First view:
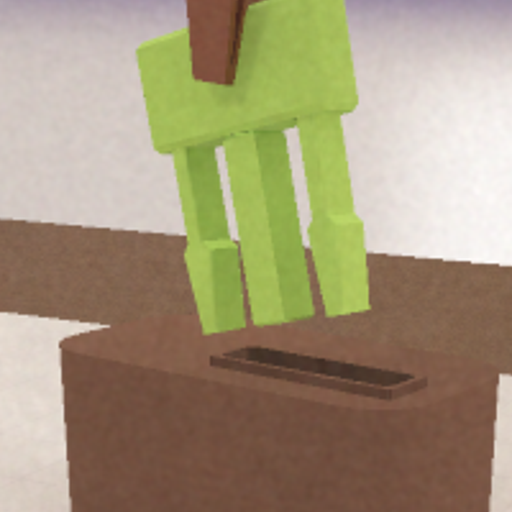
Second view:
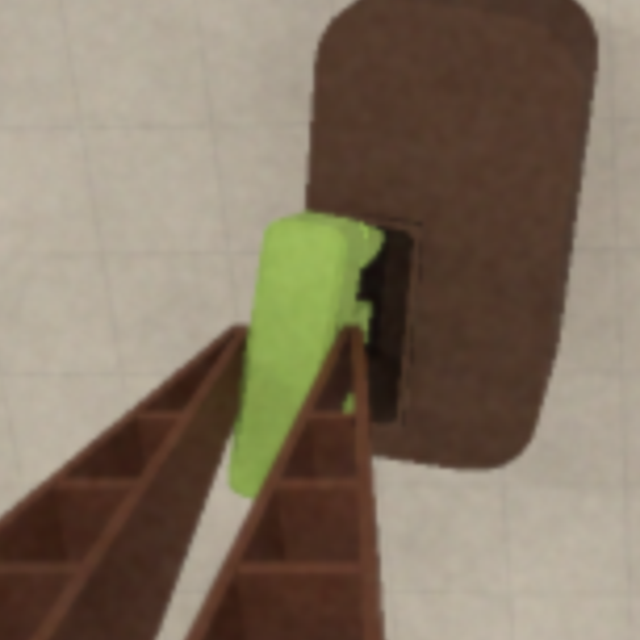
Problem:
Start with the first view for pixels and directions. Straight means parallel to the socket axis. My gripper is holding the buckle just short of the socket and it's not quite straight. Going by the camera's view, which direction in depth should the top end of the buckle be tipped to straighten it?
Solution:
Toward the camera

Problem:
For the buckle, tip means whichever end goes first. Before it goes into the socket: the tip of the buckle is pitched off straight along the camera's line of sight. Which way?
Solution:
Toward the lens

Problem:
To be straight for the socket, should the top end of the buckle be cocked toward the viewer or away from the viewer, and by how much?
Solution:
Toward the viewer, 10.4°

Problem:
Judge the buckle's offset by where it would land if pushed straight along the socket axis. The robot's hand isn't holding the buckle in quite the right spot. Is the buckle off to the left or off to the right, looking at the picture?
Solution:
It's off to the left.

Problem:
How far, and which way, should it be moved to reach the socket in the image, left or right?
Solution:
5 mm right

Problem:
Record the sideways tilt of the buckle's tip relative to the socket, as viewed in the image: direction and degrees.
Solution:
Right, 9.8°
